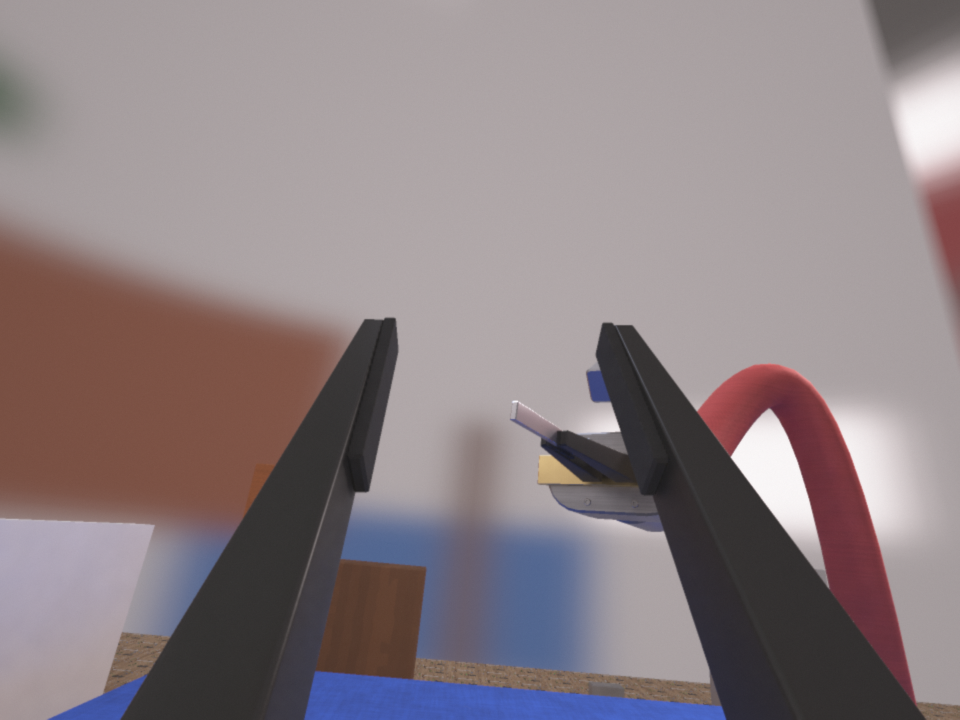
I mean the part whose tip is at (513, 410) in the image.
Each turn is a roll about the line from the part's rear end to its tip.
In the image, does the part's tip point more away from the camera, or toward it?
toward
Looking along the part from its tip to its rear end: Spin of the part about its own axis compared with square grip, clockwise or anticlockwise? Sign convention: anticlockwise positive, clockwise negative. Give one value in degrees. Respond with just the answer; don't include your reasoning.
-3
